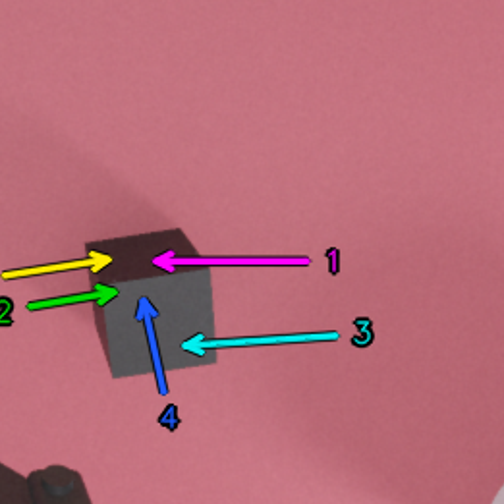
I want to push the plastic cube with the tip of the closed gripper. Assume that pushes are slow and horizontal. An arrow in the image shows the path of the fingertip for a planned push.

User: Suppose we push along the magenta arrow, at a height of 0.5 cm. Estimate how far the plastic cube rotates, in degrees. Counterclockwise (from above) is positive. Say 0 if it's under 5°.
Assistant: 15
